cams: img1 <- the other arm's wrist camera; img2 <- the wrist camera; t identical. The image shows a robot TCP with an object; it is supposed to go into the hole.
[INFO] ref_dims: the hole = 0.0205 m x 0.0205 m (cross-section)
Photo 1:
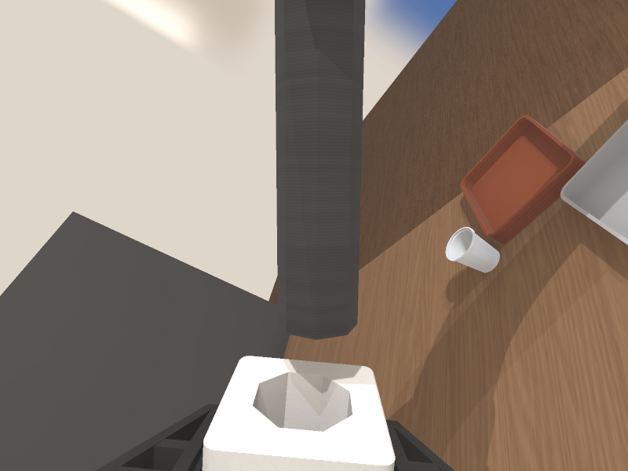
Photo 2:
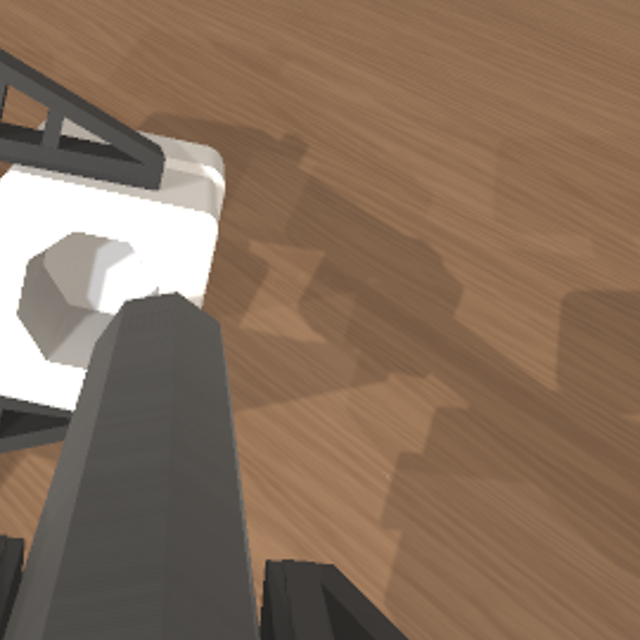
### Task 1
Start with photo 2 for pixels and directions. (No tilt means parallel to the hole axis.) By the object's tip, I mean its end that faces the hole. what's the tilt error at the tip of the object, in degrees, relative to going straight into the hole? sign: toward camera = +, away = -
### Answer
-4.5°
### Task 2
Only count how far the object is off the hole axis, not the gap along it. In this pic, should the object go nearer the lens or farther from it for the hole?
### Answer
Nearer
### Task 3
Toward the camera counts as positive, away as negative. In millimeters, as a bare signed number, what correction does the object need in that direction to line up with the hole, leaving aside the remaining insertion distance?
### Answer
2
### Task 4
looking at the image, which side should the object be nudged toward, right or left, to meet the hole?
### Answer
left
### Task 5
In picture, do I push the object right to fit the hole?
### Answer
No
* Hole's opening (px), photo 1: [303, 398]
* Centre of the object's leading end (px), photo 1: [317, 322]
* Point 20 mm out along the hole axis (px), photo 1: [311, 309]
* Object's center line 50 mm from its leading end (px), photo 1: [319, 107]
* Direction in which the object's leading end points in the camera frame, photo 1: [-0.01, 0.99, 0.16]
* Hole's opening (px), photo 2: [87, 301]
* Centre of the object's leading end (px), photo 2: [161, 358]
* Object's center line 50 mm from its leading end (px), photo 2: [149, 497]
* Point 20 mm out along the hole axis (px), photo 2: [72, 346]
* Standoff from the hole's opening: 12 mm
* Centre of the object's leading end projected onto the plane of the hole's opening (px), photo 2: [164, 330]
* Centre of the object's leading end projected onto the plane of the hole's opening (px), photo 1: [313, 369]
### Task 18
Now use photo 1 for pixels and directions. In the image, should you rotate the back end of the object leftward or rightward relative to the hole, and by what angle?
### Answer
Rightward, 4.5°
